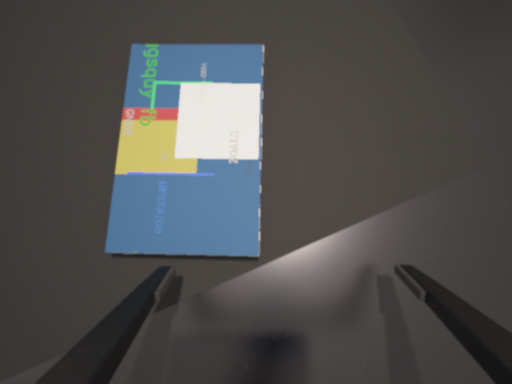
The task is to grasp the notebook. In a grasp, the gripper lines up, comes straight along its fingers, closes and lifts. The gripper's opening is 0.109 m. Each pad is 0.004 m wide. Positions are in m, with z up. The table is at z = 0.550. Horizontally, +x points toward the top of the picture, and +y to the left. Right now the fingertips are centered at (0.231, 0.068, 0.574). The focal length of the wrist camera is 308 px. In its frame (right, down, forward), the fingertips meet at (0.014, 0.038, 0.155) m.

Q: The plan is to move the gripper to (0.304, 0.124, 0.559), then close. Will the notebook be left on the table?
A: No

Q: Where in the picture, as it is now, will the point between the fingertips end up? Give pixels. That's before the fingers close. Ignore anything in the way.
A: (187, 144)
